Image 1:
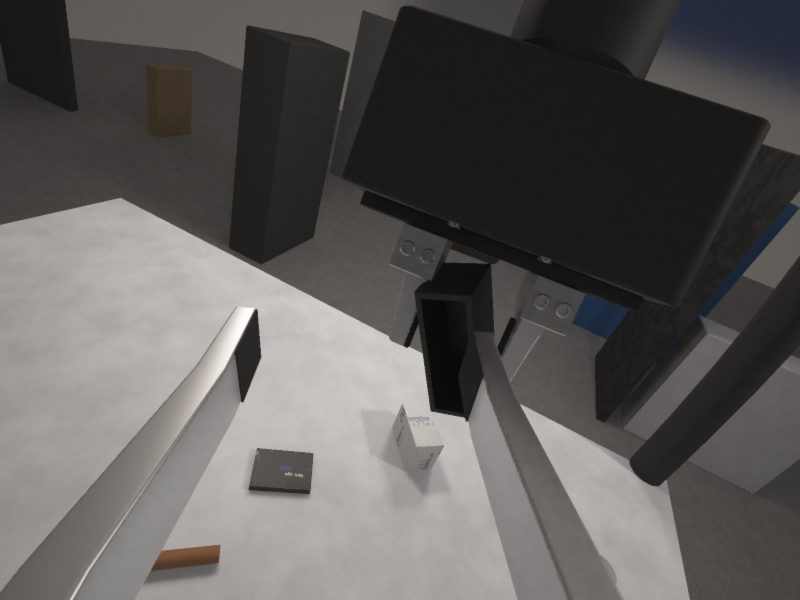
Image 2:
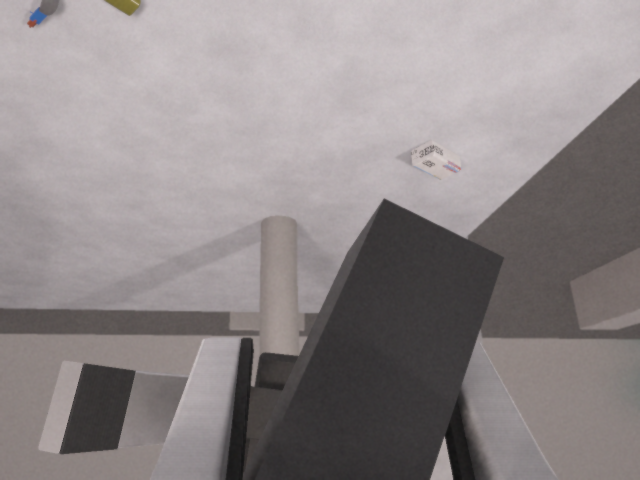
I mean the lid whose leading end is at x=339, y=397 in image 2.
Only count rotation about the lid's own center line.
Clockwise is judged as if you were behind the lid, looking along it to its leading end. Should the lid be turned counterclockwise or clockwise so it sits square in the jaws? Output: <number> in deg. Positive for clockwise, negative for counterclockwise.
-24.6
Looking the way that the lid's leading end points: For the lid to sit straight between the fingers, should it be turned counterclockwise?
yes
